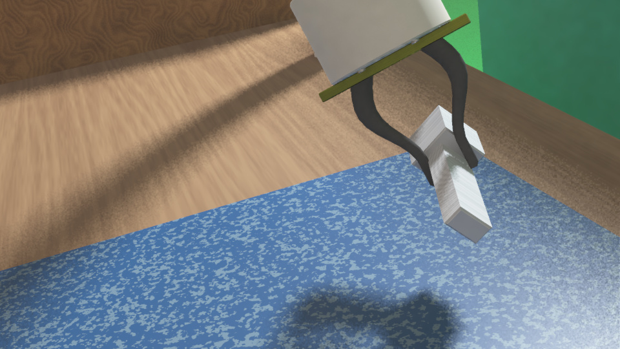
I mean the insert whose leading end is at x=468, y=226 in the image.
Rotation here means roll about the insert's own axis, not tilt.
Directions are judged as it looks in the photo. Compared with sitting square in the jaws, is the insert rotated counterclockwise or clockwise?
counterclockwise
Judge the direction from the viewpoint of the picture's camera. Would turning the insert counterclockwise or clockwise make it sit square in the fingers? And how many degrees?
clockwise, 22°
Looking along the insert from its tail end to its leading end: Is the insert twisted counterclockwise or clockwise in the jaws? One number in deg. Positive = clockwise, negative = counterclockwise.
22
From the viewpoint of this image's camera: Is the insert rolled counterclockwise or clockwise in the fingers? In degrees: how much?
counterclockwise, 22°
